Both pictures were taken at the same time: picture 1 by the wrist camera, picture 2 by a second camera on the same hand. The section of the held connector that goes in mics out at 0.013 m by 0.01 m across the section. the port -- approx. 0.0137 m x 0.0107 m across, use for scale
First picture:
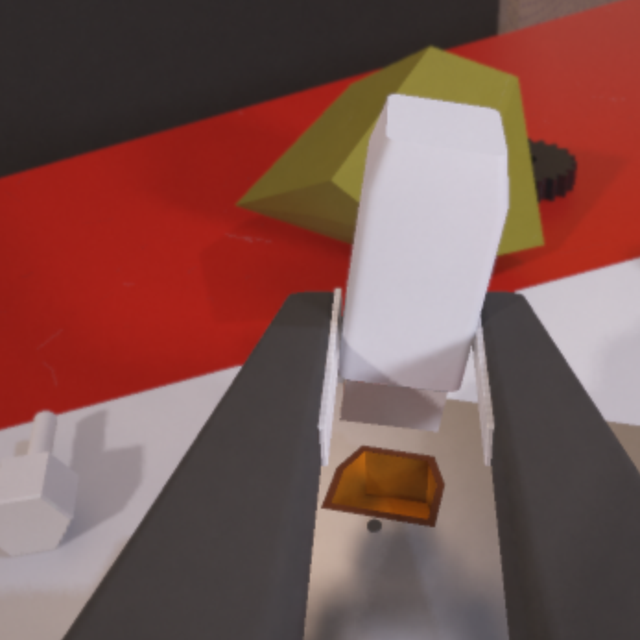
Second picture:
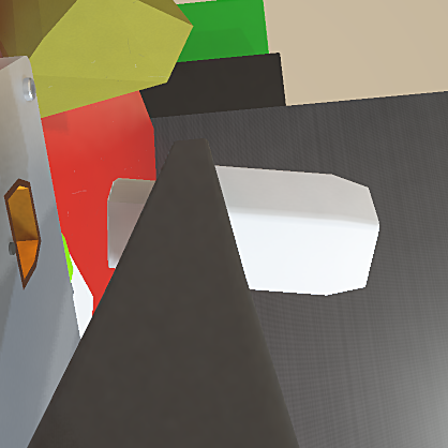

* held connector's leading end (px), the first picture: (389, 400)
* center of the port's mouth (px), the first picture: (388, 482)
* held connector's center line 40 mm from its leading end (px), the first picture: (442, 137)
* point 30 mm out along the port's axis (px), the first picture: (385, 310)
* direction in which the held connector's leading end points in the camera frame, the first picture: [-0.16, 0.82, 0.55]
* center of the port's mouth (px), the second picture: (25, 227)
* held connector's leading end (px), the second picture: (112, 217)
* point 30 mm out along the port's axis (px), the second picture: (207, 211)
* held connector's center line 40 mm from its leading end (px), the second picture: (355, 235)
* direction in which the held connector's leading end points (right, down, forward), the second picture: [-1.00, -0.08, 0.01]
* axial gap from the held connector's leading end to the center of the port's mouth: 14 mm
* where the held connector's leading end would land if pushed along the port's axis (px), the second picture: (27, 224)
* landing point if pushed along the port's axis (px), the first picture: (390, 476)
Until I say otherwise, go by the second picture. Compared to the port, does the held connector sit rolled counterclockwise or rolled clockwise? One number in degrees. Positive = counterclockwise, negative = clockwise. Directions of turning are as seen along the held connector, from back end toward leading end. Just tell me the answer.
12
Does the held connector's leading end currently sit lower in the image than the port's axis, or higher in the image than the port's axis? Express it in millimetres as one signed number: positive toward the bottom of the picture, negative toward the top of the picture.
0
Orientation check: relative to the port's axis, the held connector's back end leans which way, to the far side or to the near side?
far side
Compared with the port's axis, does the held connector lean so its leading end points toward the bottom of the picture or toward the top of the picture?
up
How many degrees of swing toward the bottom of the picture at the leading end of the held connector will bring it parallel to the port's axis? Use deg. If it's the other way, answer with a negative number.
9
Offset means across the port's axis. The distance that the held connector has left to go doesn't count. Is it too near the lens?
No
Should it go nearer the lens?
Yes
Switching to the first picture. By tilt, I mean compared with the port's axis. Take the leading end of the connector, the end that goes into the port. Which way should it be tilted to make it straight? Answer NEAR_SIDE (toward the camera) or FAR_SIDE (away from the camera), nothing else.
NEAR_SIDE
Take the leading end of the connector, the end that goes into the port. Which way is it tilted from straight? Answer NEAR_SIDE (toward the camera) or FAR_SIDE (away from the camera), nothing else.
FAR_SIDE
